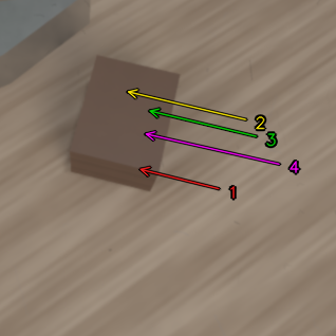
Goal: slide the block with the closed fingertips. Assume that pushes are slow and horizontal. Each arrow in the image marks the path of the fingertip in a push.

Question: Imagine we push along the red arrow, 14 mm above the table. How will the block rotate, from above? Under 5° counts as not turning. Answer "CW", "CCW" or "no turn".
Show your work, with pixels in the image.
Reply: The push goes from [218, 188] to [140, 169].
In the image, it goes mostly left.
The center of mass is at [124, 124].
The push's line passes below the center of mass.
Pushing left, below the center of mass, turns it clockwise.
Answer: CW
